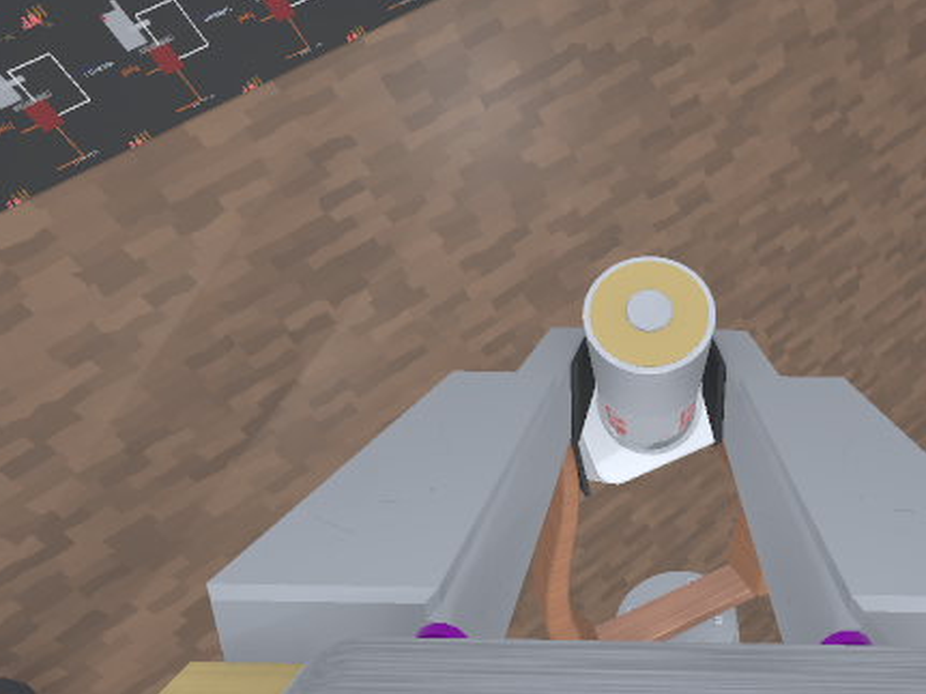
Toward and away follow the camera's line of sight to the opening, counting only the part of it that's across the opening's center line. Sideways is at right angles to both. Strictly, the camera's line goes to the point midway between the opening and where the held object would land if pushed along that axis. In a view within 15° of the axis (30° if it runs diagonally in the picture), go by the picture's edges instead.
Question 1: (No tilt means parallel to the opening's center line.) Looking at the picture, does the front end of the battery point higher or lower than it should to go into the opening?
lower
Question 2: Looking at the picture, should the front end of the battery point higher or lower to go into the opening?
higher
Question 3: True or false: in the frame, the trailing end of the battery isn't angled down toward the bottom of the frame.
True
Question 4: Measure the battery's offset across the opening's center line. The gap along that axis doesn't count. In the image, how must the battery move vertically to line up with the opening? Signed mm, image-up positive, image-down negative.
-1.2 mm
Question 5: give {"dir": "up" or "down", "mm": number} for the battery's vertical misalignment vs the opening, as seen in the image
{"dir": "up", "mm": 1.2}
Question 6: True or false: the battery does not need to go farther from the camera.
False
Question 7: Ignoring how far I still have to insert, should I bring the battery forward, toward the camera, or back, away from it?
I should bring it back.
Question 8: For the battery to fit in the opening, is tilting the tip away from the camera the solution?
No
